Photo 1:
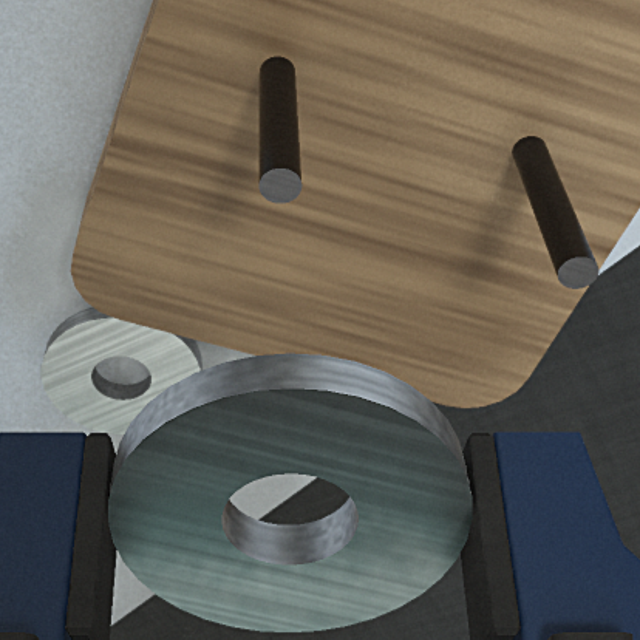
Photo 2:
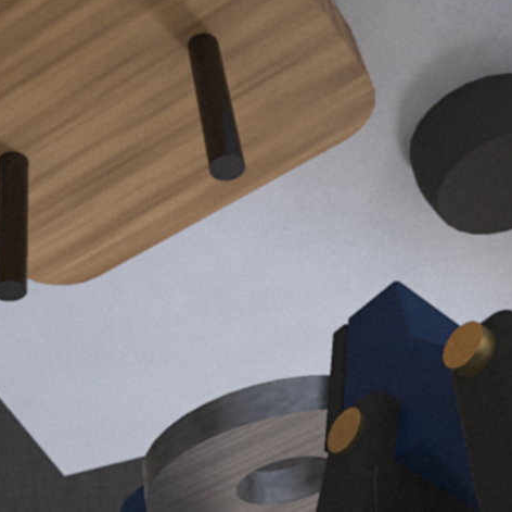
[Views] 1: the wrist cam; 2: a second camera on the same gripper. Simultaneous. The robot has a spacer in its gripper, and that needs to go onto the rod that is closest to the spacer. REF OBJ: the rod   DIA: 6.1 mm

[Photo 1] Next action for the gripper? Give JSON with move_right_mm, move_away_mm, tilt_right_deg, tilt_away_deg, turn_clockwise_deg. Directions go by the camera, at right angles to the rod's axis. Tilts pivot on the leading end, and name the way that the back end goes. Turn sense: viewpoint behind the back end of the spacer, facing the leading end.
{"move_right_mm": 0.0, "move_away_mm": -0.2, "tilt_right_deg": 0, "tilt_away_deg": 0, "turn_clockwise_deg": 0}

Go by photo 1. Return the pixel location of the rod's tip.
x=280, y=186

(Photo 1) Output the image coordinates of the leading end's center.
x=289, y=481

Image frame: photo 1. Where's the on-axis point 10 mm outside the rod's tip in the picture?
x=281, y=229

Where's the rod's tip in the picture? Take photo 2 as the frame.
x=227, y=168

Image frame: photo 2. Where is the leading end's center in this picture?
x=281, y=447

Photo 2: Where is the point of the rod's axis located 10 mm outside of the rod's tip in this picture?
x=236, y=212

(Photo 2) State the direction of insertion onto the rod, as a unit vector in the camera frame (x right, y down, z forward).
[-0.22, -0.74, 0.63]

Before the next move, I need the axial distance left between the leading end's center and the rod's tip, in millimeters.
50.5 mm

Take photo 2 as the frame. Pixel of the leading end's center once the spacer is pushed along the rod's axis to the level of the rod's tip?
x=226, y=168

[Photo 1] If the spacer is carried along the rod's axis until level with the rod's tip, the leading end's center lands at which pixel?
x=280, y=187

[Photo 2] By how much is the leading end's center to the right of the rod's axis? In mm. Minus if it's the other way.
-0.2

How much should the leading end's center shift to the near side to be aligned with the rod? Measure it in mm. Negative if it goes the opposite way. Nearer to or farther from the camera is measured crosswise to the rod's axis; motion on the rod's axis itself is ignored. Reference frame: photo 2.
-0.1
